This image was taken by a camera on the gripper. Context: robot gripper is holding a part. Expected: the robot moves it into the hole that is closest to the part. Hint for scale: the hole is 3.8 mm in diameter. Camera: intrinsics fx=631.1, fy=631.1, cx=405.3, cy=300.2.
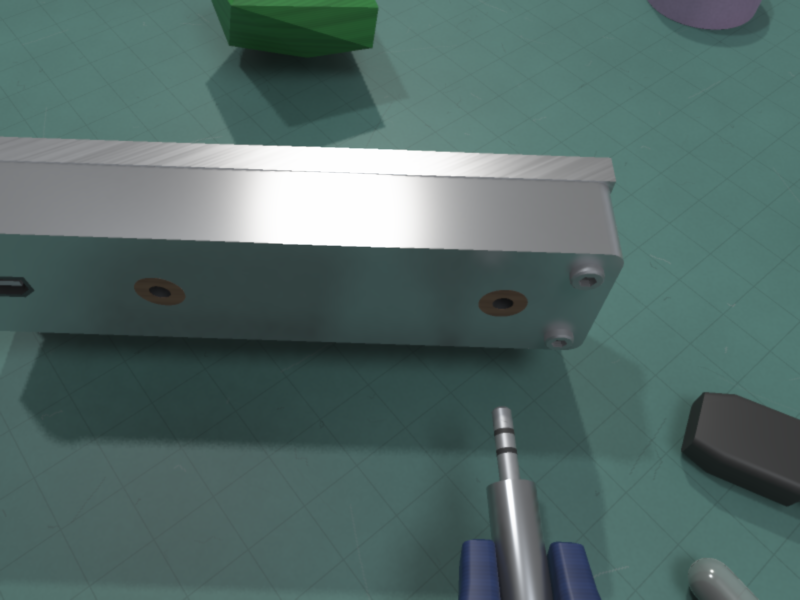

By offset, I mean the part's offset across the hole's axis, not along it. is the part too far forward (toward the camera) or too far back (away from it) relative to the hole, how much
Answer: too far back, 8.5 mm

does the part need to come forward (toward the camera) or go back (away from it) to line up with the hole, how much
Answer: forward, 8.5 mm

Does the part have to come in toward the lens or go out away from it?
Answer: in

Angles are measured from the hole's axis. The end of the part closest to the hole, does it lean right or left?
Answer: It leans left.

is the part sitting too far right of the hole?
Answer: no

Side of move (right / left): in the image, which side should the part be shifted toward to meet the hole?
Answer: Right
